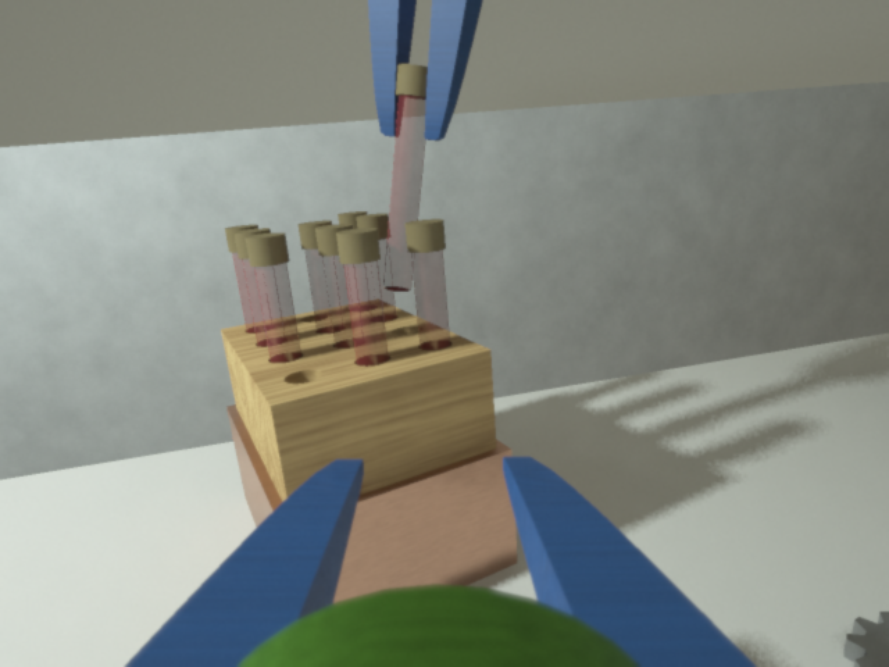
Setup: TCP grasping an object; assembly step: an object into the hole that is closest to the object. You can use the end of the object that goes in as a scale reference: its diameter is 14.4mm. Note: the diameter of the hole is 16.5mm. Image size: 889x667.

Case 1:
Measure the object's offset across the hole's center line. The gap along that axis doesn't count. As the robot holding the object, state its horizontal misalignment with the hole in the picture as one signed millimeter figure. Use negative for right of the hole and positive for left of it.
+3 mm
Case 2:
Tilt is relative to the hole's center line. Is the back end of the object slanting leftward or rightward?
It slants rightward.
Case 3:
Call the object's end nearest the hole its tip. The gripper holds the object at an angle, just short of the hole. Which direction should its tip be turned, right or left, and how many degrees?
Right, 11 degrees
